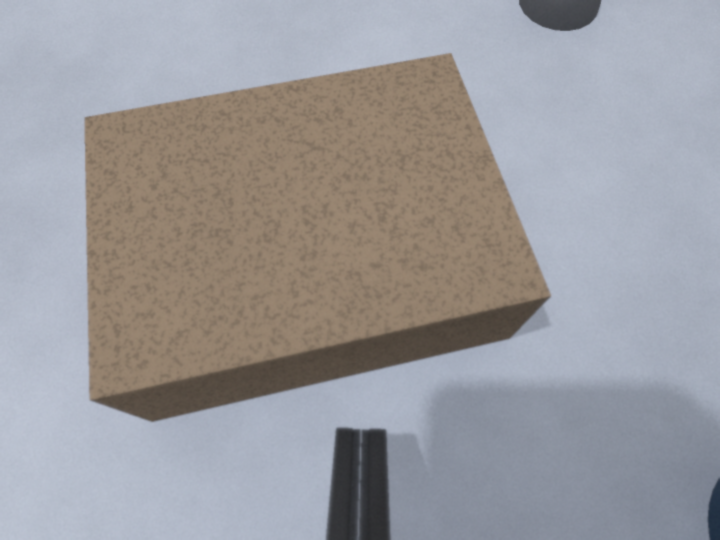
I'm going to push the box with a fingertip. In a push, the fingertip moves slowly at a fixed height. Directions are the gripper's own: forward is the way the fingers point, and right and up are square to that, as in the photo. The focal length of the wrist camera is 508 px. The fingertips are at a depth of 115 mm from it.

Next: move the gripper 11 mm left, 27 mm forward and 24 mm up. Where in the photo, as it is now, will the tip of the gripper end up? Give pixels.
(321, 295)

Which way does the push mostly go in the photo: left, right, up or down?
up

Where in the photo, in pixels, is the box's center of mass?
(305, 232)

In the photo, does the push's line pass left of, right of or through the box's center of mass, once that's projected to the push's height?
Through it

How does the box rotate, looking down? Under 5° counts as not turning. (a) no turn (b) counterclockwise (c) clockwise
a
